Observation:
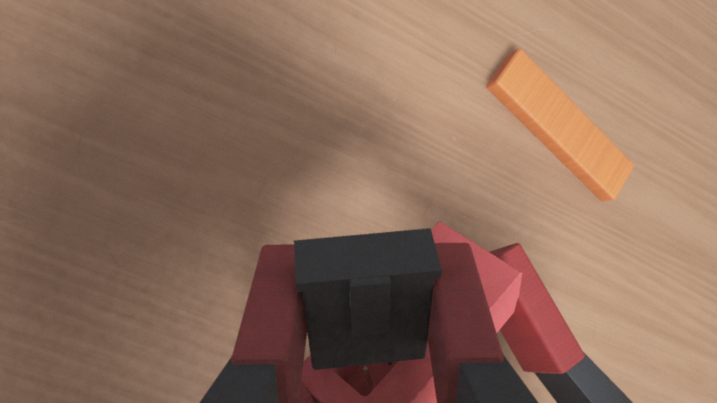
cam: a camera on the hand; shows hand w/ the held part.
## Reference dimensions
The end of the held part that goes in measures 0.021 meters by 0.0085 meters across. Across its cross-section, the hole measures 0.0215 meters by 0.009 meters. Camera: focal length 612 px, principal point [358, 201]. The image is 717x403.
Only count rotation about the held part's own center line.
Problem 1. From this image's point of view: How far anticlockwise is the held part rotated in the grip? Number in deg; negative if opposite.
6
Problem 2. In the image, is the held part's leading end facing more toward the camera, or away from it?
Away
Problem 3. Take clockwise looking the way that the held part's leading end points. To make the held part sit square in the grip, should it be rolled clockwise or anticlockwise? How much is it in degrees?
6 degrees clockwise
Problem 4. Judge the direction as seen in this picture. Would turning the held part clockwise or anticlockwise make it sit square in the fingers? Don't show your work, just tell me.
Clockwise
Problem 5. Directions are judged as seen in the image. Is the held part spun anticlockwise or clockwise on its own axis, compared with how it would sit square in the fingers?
Anticlockwise
